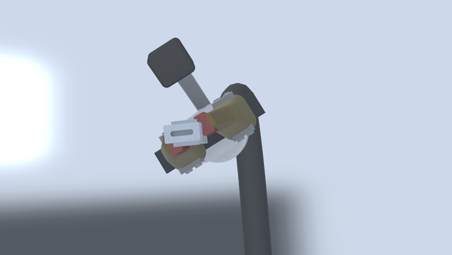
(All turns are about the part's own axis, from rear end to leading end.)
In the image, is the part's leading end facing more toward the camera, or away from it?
toward
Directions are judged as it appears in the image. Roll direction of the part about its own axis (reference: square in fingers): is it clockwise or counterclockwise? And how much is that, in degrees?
26 degrees clockwise
